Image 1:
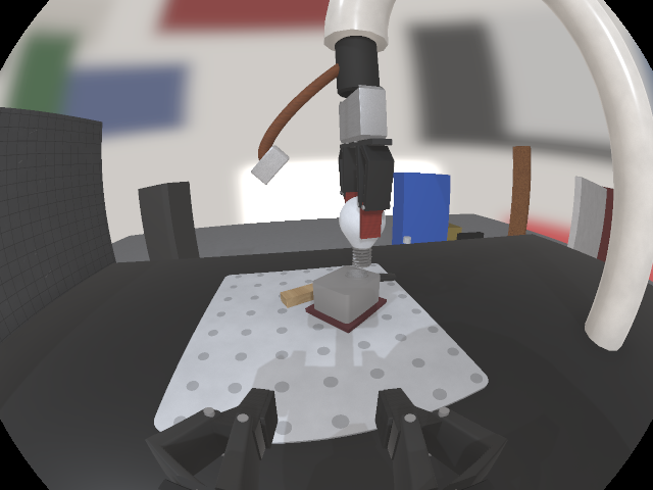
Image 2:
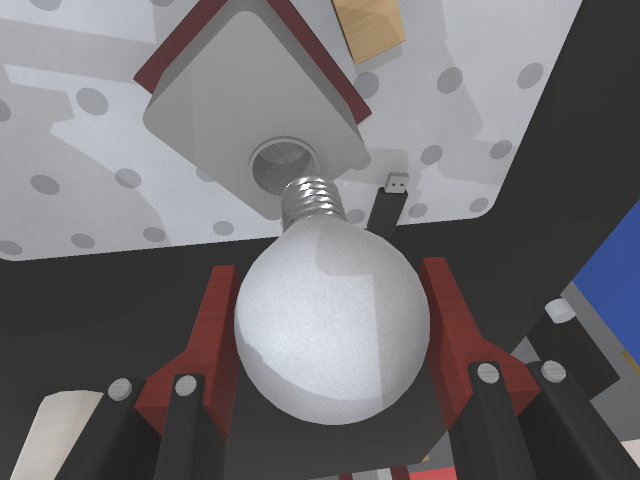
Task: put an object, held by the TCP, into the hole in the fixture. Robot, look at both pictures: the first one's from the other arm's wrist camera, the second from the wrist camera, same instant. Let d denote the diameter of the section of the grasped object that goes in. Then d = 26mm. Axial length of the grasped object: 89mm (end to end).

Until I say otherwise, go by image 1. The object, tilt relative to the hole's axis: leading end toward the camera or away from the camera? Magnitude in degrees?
0 degrees
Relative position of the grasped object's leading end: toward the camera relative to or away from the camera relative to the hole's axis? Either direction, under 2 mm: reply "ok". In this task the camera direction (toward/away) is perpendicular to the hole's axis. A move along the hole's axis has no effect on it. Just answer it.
Away
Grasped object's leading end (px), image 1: (361, 264)
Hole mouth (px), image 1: (356, 273)
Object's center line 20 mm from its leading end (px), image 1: (362, 250)
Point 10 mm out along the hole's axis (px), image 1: (356, 266)
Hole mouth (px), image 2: (284, 170)
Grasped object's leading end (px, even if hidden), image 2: (310, 197)
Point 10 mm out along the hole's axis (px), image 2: (286, 184)
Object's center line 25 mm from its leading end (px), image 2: (317, 239)
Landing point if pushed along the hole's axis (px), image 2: (308, 187)
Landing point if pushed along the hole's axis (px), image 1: (361, 269)
